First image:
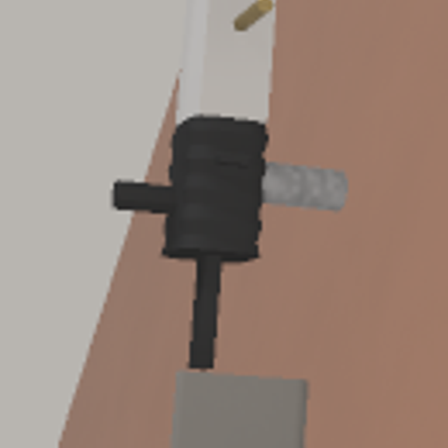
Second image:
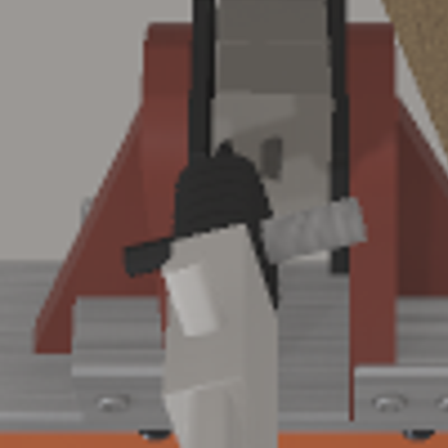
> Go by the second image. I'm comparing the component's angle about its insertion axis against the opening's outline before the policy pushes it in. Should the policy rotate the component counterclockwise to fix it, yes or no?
No.
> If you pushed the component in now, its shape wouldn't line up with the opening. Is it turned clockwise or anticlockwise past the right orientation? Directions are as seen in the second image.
It's turned anticlockwise past it.
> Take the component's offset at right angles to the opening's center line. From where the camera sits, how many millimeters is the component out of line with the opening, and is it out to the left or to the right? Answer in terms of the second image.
4 mm, to the left
